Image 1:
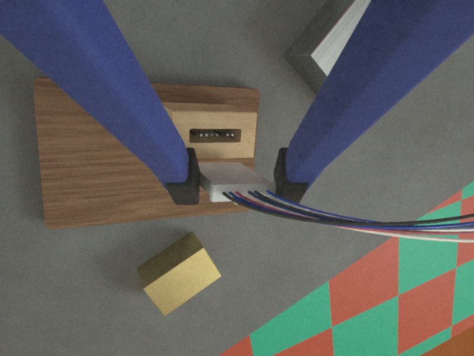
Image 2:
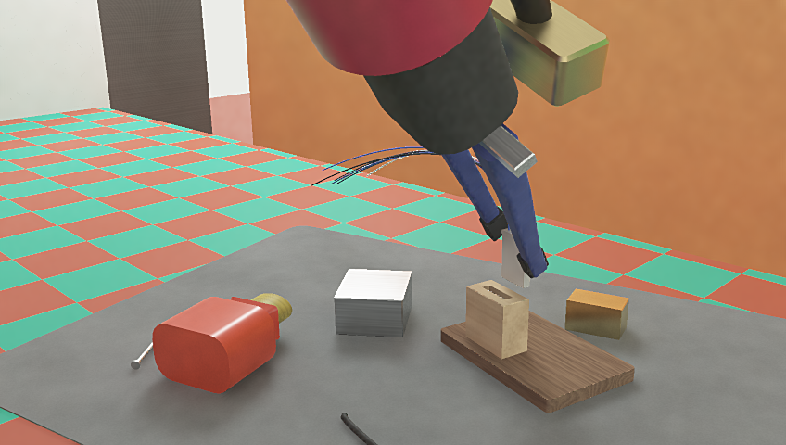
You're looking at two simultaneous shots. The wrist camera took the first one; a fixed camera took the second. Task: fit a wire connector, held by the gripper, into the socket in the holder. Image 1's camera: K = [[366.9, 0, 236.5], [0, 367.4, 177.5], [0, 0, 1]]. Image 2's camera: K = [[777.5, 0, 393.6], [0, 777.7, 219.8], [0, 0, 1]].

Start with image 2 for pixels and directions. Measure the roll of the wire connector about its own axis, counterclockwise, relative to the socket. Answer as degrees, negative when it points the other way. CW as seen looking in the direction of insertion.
-2
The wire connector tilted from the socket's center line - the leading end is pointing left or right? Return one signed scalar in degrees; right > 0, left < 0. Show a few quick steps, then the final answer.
Leading end at (515, 281)
20 mm back along its center line: (516, 246)
If it were straight, that would be at (516, 246)
The difference has a component of 0.1 px left
At about 1.94 px/mm, that's 0.1 / 1.94 = 0.1 mm
Its back end leans asin(0.1 / 20) = 0° that way
Answer: 0
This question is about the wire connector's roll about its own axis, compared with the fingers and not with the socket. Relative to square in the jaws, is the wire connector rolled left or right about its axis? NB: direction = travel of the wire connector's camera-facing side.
Left
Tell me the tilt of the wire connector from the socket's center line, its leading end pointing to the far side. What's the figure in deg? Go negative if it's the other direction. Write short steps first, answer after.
If it were straight, the wire connector would be seen about 68° from end-on
It's seen about 68° from end-on
Its back end leans 68 - 68 = 0°
Answer: 0
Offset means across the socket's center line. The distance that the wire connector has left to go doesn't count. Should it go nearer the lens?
Yes
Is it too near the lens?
No
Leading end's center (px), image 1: (214, 168)
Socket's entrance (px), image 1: (215, 135)
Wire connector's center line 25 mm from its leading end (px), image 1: (243, 190)
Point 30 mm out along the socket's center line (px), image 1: (251, 154)
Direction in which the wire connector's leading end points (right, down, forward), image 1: [-0.39, -0.28, 0.88]
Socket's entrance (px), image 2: (497, 292)
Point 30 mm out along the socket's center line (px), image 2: (498, 238)
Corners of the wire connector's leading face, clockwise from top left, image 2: (500, 277), (507, 275), (530, 287), (523, 288)
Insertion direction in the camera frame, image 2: [0.01, 0.95, 0.31]
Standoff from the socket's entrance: 3.8 mm
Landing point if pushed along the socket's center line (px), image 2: (515, 288)
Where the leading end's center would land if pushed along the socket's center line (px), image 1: (211, 165)
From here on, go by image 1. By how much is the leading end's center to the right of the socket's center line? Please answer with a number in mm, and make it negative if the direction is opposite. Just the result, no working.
-2.0
